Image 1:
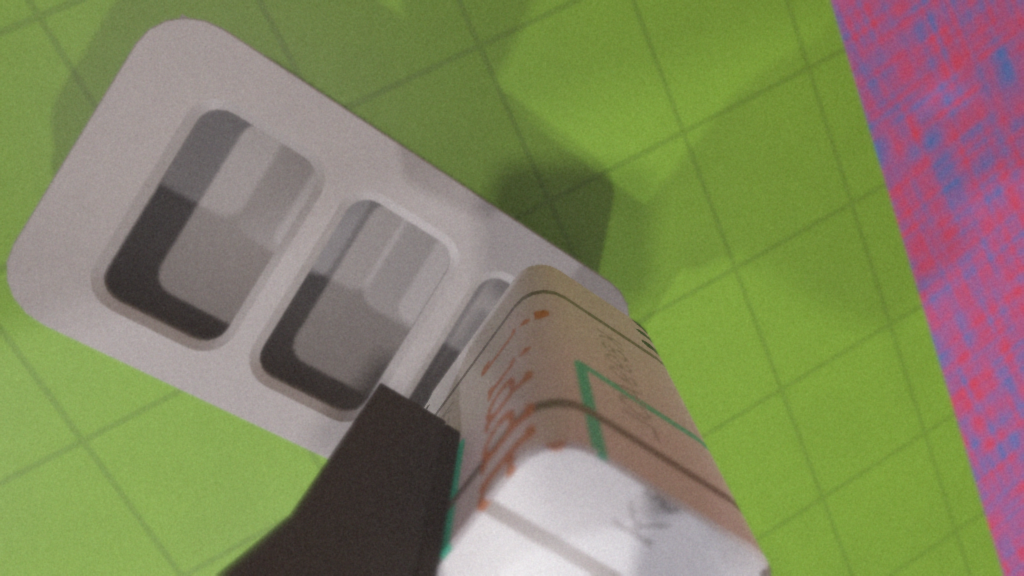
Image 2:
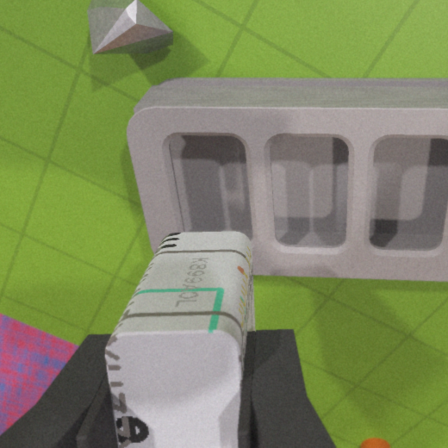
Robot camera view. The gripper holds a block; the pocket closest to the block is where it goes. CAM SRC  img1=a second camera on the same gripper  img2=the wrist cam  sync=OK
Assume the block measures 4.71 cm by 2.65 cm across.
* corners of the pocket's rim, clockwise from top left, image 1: (489, 271), (577, 325), (479, 483), (386, 437)
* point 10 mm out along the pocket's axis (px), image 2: (206, 211)
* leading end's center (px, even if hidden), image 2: (210, 304)
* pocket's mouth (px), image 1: (484, 379)
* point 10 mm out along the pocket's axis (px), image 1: (492, 392)
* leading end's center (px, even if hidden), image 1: (517, 401)
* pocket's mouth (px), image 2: (212, 196)

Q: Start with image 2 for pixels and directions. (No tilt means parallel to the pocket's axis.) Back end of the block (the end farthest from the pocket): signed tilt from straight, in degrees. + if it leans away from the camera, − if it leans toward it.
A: -17°

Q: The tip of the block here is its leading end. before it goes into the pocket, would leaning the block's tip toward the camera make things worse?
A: no

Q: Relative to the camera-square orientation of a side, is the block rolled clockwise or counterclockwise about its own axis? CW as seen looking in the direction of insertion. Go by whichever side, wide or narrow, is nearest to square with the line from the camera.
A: counterclockwise

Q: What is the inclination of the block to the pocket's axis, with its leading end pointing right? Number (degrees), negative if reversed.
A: -1

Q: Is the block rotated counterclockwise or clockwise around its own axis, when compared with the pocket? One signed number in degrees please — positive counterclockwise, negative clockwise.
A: -1
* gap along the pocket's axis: 47.8 mm
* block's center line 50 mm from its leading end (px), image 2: (182, 421)

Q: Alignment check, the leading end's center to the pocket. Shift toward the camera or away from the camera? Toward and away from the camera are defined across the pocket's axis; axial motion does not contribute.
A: toward

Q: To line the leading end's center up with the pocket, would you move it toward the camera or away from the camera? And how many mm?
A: toward, 3.8 mm
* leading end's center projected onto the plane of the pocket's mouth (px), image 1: (470, 337)
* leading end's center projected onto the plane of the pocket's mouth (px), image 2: (237, 213)
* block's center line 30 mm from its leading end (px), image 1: (517, 515)

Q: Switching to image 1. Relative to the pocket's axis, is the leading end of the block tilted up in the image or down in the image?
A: up

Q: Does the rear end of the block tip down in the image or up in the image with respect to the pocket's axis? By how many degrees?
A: down, 9°
